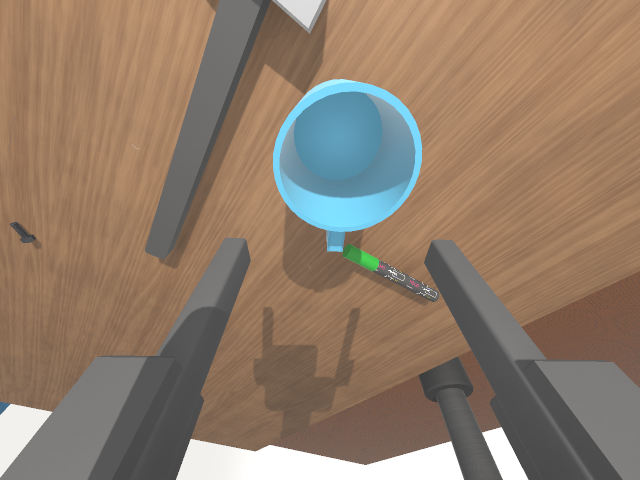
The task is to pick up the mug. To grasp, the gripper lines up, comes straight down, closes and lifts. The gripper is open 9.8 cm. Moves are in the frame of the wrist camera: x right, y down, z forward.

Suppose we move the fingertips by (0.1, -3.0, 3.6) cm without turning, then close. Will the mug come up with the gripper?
Yes.

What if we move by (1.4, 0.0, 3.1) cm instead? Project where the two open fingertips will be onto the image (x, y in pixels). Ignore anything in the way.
(283, 247) and (426, 248)

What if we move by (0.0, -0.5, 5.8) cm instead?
(271, 240) and (393, 241)
